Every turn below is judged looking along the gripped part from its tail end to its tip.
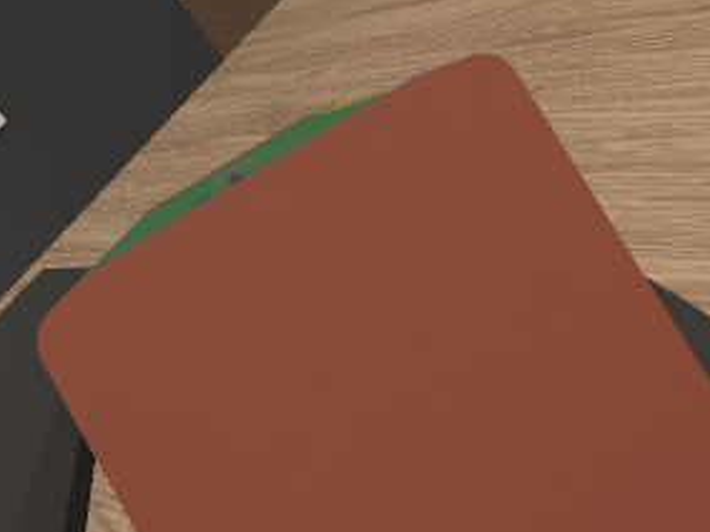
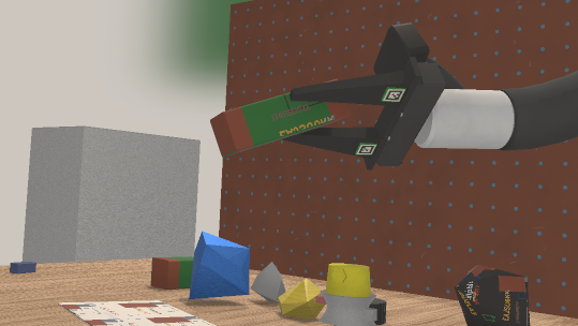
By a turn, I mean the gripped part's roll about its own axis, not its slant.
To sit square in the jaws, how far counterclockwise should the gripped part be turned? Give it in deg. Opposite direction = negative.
-28.8
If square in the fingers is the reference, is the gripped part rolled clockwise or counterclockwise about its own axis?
counterclockwise
